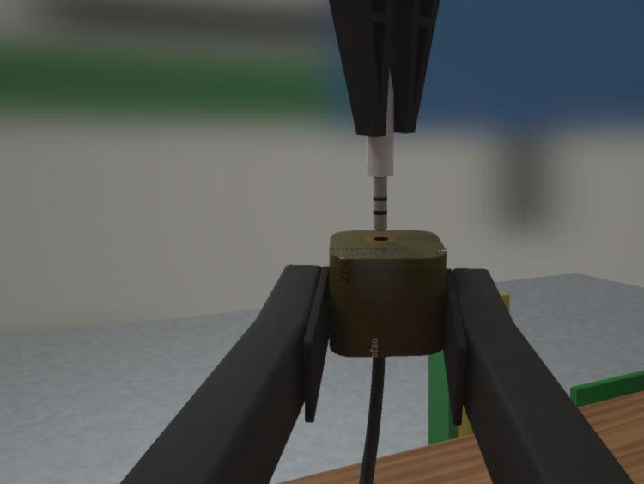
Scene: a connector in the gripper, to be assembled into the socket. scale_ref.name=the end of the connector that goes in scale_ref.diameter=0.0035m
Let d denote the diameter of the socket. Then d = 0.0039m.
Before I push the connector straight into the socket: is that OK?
Yes. It's lined up and straight, so push it straight in.
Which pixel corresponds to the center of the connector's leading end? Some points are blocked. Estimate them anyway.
(380, 229)
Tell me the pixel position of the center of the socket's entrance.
(380, 239)
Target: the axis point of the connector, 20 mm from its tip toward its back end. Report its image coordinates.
(380, 150)
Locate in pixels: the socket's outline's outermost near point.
(380, 241)
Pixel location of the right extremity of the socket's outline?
(388, 239)
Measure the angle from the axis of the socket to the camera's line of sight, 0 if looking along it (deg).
75°
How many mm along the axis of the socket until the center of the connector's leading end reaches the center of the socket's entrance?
2.3 mm
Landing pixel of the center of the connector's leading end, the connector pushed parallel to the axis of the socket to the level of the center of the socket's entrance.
(380, 238)
